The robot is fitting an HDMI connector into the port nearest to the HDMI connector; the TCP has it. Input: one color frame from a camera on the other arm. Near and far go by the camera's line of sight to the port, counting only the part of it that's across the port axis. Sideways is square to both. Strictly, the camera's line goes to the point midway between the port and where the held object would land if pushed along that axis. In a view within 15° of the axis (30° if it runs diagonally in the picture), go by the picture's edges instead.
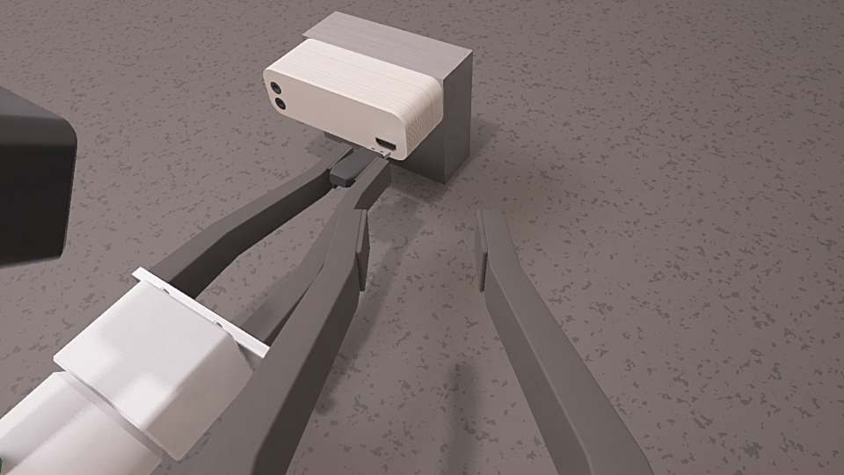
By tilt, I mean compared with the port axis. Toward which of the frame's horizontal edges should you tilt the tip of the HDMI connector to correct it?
Toward the top edge
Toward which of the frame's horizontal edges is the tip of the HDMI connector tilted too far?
Toward the bottom edge
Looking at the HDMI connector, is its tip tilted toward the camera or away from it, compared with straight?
away
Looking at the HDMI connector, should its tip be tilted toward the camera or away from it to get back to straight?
toward
